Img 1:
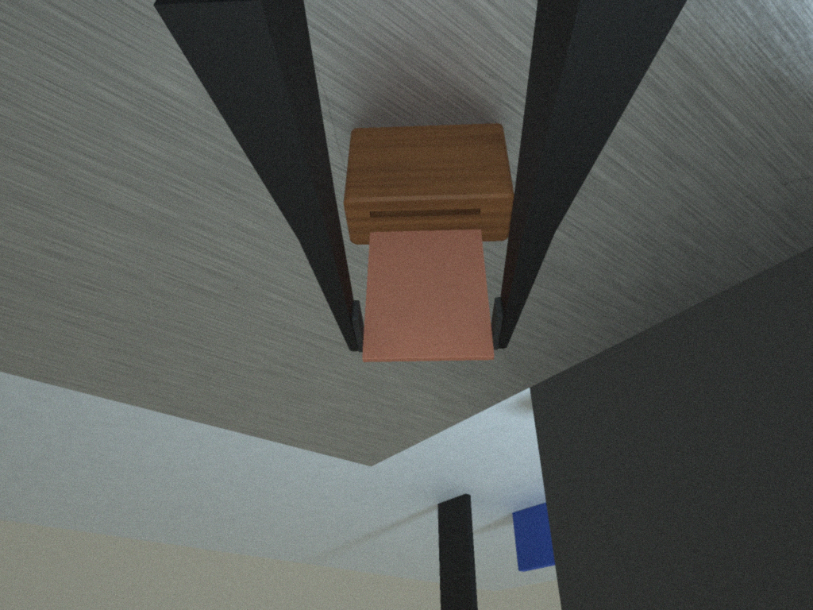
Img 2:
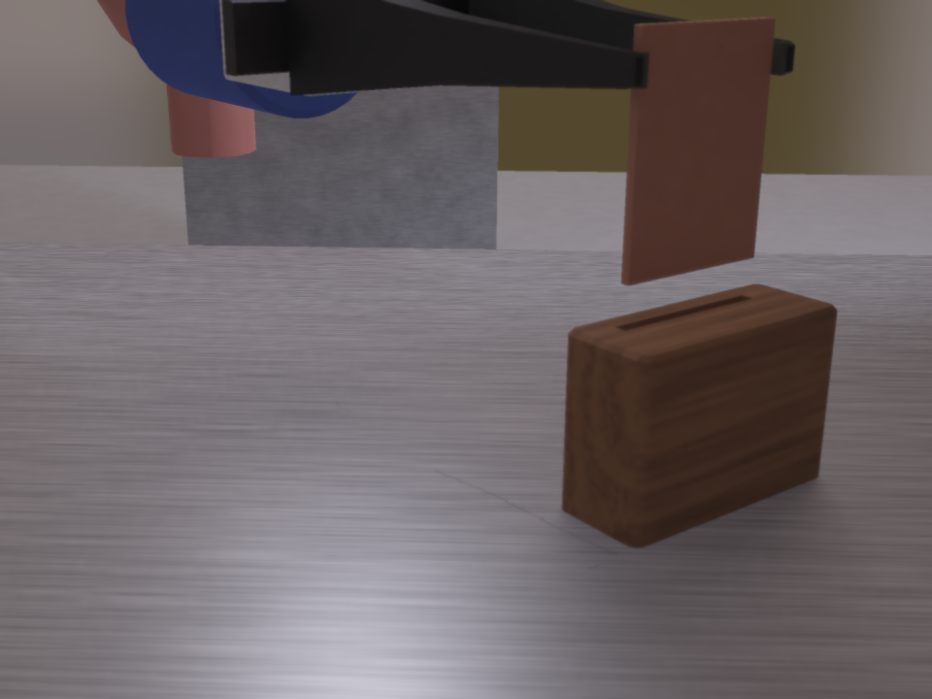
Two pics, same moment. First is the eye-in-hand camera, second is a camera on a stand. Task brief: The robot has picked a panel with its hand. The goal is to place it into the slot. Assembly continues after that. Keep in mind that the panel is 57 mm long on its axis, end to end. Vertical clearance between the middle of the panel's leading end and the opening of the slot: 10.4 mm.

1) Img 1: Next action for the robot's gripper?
It's lined up and straight, so guide it straight in.
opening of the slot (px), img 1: (424, 213)
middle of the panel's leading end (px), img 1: (425, 232)
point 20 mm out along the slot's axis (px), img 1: (425, 250)
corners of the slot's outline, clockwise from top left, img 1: (369, 211), (480, 208), (480, 214), (370, 217)
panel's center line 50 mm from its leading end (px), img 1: (427, 340)
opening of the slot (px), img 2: (686, 312)
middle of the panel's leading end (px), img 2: (690, 270)
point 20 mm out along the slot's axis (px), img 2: (692, 230)
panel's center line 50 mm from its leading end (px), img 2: (705, 54)
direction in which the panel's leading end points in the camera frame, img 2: [-0.01, 0.94, 0.33]
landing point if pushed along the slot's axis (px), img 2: (687, 312)
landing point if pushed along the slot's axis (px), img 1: (424, 213)
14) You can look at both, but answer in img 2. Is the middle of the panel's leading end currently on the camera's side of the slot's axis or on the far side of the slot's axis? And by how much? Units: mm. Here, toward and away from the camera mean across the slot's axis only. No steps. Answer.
camera's side, 0.2 mm
